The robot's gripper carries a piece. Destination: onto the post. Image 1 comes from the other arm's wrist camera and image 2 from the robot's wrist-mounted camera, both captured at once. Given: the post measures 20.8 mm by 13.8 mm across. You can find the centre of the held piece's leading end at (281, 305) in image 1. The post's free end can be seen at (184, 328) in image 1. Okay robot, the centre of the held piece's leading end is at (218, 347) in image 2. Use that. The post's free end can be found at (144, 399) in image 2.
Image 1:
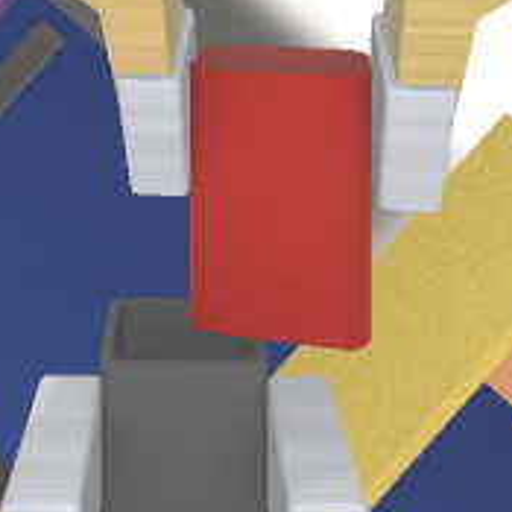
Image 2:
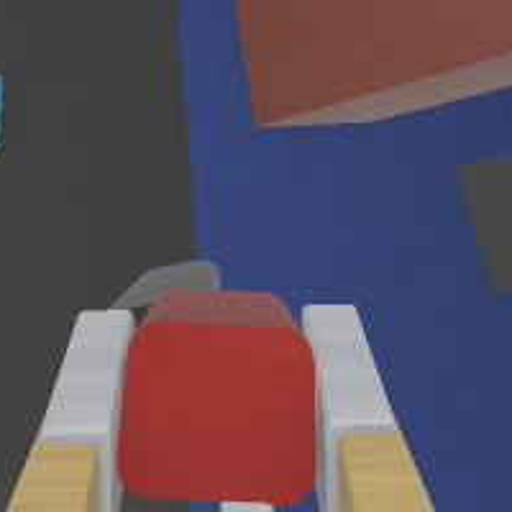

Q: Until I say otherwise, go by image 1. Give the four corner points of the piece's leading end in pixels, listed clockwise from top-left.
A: (207, 264), (366, 281), (373, 355), (185, 331)

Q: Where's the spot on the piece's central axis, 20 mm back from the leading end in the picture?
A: (281, 161)

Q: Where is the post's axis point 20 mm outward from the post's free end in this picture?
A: (184, 177)

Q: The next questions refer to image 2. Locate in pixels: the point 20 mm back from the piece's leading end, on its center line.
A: (218, 377)

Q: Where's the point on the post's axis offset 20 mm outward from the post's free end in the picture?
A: (128, 442)

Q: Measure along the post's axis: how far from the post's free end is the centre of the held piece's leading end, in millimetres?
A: 0.2 mm

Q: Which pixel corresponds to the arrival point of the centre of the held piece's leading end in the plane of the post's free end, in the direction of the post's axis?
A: (218, 347)

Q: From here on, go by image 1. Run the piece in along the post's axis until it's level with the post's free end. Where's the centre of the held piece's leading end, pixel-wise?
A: (281, 306)

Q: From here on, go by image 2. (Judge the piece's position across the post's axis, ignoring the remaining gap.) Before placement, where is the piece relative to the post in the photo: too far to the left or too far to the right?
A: It's too far to the right.

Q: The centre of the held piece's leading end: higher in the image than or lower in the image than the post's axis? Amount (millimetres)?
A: 7.1 mm higher

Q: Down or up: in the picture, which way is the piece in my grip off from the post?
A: up

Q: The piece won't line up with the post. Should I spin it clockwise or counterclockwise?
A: Spin it 11.9° counterclockwise.

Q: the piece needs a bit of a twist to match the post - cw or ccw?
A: ccw

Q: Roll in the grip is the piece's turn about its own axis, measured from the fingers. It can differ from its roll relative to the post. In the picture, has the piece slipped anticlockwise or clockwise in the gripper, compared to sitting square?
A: clockwise
